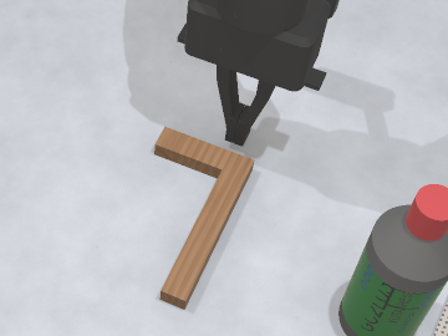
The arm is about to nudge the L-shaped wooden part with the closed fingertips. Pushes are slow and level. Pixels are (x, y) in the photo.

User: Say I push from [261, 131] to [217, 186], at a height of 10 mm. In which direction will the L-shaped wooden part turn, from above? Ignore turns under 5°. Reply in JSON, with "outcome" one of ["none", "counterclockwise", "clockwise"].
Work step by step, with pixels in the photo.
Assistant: In the photo, it goes mostly down.
The center of mass is at [203, 204].
The push's line passes through the center of mass.
Pushing down, through the center of mass, slides it with almost no turn.
Answer: {"outcome": "none"}
